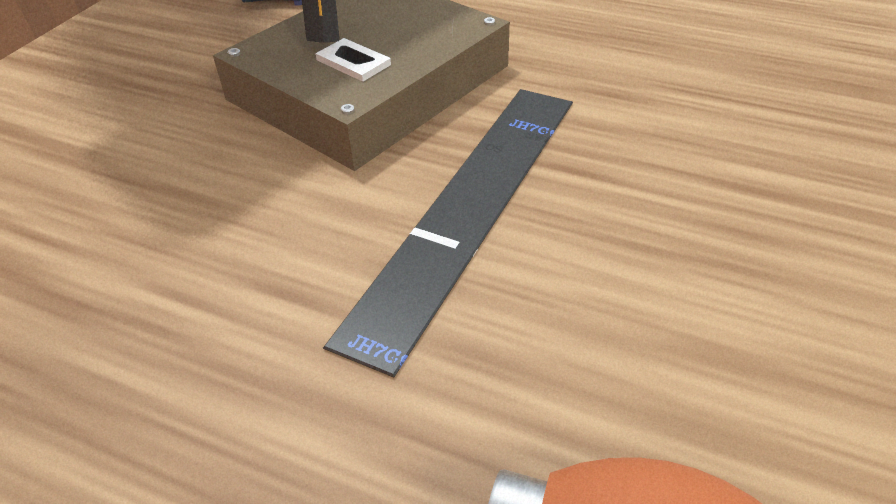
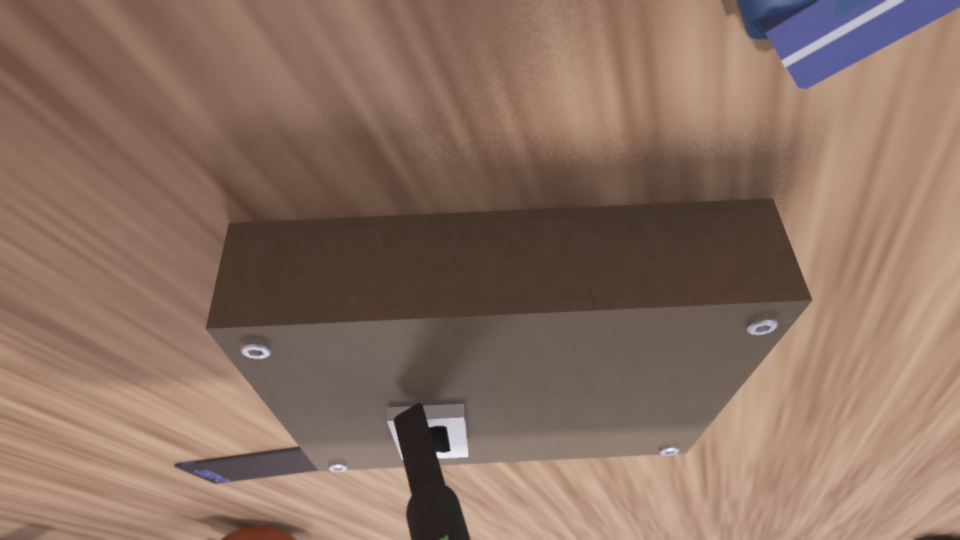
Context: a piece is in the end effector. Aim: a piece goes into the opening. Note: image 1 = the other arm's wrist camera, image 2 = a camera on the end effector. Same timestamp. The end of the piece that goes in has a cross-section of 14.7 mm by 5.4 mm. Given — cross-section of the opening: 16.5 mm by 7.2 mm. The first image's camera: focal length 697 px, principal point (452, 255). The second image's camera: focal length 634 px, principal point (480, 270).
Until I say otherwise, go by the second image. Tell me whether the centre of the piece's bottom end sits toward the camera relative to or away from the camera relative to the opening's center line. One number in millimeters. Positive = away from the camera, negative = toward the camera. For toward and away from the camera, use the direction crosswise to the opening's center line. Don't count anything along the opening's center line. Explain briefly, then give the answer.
The second image: tip at (411, 429), opening at (430, 440)
The first image: tip at (321, 40), opening at (352, 55)
Let g be the gap along the axis, d the offset away from the second image's camera, and s the offset to the right in the second image
s ≈ -3.6 mm
In the second image it looks -2.0 mm out along the axis: 0.95 g + 0.32 d = -2.0
In the first image it looks 6.2 mm out along the axis: 0.88 g - 0.4 d + 0.28 s = 6.2
Solving: g = 2.3 mm, d = -13.0 mm
Answer: -13.0
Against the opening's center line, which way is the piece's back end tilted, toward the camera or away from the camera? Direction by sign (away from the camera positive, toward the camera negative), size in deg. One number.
-15
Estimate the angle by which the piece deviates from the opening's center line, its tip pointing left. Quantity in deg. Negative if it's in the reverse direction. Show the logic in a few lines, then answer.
Tip at (411, 429)
10 mm back along its center line: (424, 478)
If it were straight, that would be at (410, 487)
The difference has a component of 14.0 px right
At about 6.03 px/mm, that's 14.0 / 6.03 = 2.3 mm
Its back end leans asin(2.3 / 10) = 13° that way, so its tip points left
Answer: 13
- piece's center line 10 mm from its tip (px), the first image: (317, 11)
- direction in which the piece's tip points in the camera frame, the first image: [0.03, 0.90, 0.43]
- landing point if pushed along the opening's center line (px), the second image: (411, 416)
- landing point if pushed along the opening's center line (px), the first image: (322, 46)
